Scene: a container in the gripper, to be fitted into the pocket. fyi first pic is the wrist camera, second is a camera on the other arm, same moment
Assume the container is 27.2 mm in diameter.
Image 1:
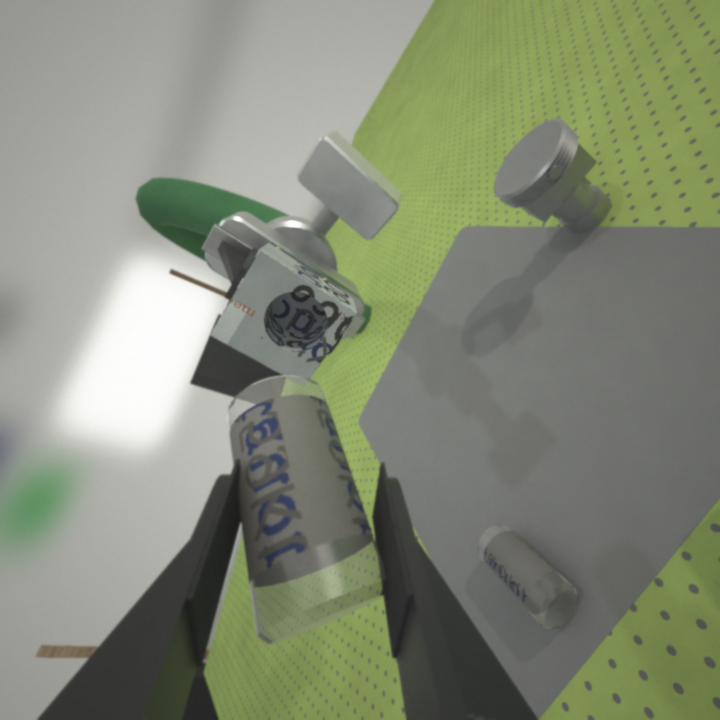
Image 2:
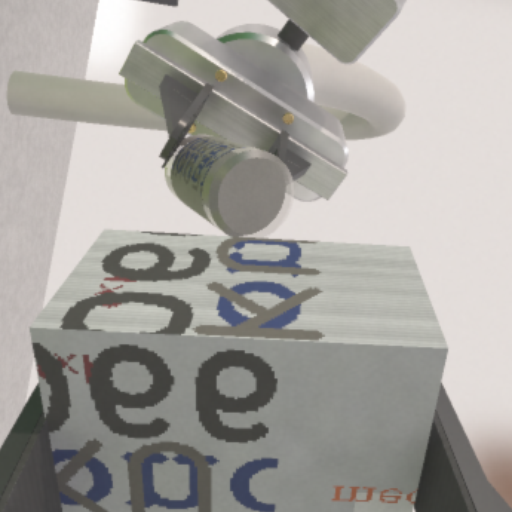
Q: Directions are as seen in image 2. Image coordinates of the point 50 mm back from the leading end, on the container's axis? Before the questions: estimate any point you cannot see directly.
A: (202, 171)

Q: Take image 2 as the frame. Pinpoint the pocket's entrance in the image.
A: (231, 330)

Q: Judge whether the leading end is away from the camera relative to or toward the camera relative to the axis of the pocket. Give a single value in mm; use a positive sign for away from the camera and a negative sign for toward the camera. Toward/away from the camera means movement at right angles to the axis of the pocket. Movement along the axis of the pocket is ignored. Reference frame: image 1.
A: 3

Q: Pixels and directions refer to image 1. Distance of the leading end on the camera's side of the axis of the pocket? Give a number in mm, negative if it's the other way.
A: -3

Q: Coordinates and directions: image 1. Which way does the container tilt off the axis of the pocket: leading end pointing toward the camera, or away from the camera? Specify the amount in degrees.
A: Toward, 21°

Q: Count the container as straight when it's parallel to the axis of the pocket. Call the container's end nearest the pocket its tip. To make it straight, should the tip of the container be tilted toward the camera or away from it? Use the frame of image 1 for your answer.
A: The tip should be tilted 21° away from the camera.

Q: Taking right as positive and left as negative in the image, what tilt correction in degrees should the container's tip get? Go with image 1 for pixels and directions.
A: 23°

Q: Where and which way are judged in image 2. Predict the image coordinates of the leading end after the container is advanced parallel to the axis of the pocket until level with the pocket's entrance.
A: (225, 342)

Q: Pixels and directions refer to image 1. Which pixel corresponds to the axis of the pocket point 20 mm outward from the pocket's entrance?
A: (292, 338)

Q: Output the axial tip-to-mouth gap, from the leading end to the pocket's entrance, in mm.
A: 63 mm

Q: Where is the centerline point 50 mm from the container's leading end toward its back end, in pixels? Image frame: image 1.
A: (324, 600)

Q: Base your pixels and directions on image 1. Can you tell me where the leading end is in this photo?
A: (276, 400)

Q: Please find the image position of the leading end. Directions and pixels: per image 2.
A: (256, 197)

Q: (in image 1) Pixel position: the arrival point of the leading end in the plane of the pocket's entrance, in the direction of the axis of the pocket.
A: (294, 328)

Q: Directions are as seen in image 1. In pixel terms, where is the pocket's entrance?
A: (296, 322)
